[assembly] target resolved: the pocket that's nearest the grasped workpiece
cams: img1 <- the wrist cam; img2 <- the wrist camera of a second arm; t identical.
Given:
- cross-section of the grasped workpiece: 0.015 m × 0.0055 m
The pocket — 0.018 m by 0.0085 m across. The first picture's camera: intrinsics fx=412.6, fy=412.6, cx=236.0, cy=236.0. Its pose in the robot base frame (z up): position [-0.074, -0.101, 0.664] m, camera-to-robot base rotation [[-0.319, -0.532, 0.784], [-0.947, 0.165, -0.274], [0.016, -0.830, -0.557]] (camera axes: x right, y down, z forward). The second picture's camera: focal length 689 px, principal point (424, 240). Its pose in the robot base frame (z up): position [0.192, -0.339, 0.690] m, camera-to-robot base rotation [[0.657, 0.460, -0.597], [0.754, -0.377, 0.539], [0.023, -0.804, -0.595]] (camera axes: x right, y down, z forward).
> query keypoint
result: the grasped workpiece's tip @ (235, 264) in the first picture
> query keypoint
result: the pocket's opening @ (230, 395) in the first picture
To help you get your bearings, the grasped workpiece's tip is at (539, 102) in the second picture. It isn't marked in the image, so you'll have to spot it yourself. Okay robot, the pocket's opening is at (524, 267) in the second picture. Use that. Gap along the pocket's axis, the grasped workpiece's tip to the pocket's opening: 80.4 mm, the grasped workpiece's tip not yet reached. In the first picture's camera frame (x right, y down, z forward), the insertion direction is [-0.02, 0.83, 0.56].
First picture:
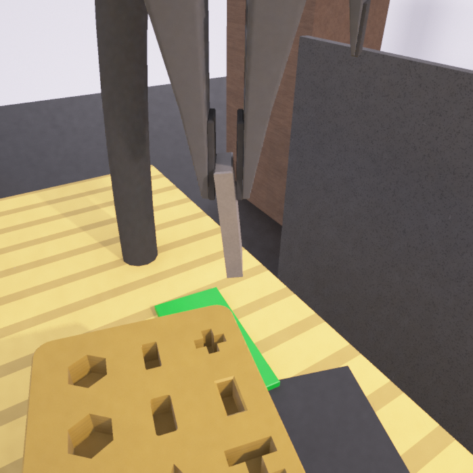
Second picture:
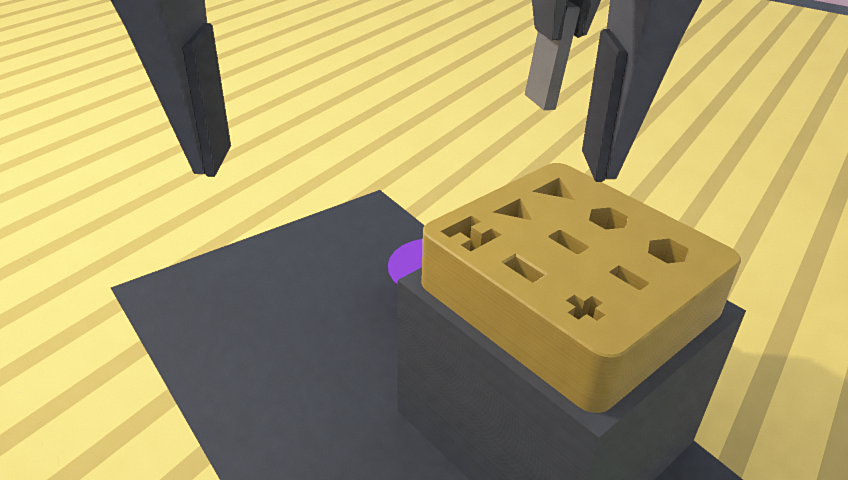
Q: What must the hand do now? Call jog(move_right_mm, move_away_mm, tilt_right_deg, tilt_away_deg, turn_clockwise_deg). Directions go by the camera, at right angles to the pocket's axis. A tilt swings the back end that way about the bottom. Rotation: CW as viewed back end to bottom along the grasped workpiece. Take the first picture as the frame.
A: jog(-1.2, 3.7, 6, 0, -19)
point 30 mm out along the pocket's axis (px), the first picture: (230, 352)
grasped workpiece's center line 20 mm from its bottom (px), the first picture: (229, 216)
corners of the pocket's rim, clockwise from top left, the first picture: (216, 382), (232, 377), (245, 409), (227, 414)
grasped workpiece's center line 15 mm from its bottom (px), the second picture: (547, 65)
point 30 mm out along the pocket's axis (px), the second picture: (531, 213)
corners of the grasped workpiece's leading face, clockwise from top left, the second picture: (525, 95), (535, 95), (554, 110), (543, 110)
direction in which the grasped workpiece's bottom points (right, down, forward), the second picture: [-0.12, 0.82, 0.56]
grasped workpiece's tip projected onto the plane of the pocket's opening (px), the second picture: (518, 263)
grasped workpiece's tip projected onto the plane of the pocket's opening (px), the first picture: (232, 402)
